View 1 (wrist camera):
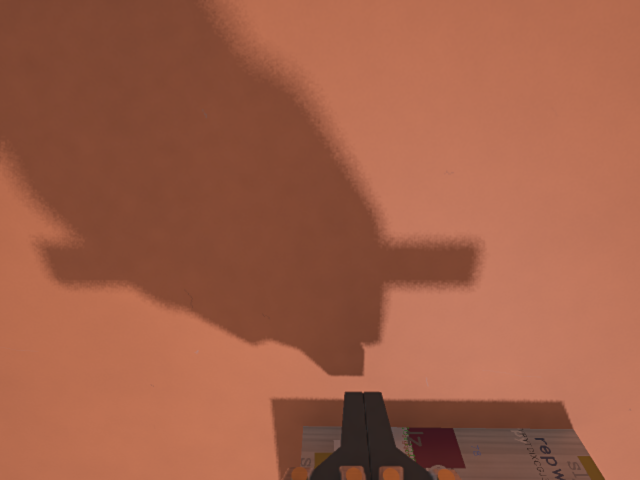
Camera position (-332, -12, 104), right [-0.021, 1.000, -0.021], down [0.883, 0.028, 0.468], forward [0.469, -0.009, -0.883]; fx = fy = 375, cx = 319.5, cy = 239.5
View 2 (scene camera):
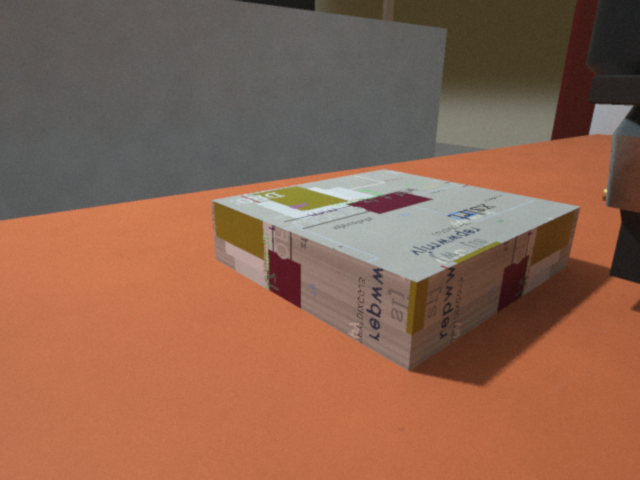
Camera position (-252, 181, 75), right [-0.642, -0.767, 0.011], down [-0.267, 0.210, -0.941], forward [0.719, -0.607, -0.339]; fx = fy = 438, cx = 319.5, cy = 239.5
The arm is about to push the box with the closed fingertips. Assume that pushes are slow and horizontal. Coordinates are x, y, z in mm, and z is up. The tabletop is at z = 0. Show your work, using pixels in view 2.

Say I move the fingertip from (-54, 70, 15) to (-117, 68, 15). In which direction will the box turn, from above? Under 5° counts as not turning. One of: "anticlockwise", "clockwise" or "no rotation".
Center of mass: (392, 233)
Path: (238, 203) to (317, 232)
Looking along the push, its line passes 27 mm right of the center of mass.
Pushing on the right turns it counterclockwise.
Answer: anticlockwise
